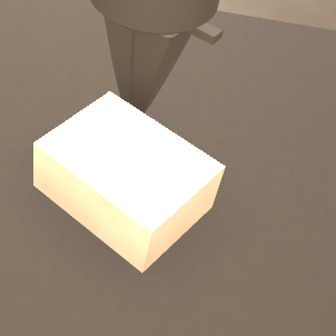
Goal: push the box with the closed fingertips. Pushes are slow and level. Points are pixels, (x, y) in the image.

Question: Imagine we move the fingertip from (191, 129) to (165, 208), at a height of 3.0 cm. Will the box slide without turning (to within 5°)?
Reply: No.

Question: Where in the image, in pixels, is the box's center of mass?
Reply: (125, 176)

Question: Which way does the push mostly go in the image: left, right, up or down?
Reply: down
